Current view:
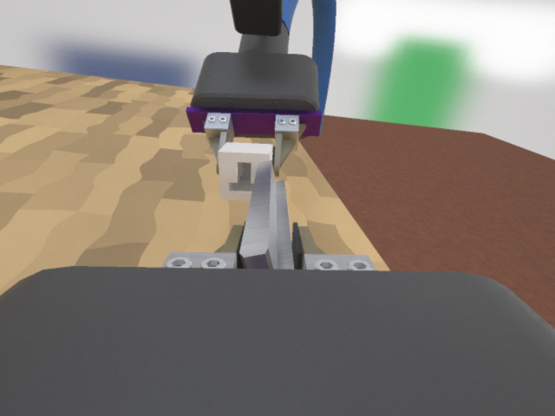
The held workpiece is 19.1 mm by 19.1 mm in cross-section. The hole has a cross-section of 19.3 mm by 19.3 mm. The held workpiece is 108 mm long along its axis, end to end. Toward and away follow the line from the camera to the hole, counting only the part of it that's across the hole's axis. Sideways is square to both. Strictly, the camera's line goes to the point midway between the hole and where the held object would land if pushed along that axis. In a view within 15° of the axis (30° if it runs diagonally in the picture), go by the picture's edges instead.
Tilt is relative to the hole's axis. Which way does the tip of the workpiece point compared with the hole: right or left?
Left

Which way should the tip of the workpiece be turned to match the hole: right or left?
Right

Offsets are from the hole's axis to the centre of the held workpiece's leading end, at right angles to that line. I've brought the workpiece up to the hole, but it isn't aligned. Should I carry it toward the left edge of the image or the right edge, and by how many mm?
The left edge, 14 mm

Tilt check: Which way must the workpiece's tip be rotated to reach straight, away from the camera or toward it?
The tip must be rotated 4° toward the camera.

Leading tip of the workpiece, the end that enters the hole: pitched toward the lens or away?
Away

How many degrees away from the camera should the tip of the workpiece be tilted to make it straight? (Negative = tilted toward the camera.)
-4°

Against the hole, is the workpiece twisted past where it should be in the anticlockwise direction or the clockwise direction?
anticlockwise

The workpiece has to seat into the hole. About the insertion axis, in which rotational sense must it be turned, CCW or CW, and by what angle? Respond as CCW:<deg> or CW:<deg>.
CW:13

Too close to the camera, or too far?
Too close.

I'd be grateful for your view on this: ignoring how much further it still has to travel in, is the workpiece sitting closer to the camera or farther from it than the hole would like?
closer

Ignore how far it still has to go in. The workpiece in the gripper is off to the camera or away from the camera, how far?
To the camera, 8 mm.
